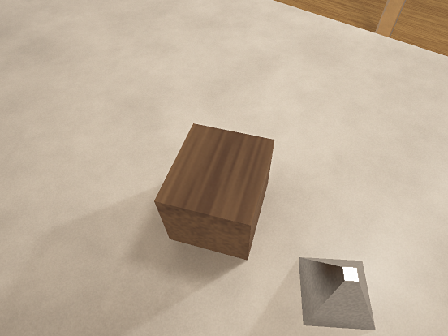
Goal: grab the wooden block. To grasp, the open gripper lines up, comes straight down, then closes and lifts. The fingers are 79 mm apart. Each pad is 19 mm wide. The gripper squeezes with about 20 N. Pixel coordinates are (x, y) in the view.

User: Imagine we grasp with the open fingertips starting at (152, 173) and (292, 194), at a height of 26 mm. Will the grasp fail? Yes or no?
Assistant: No
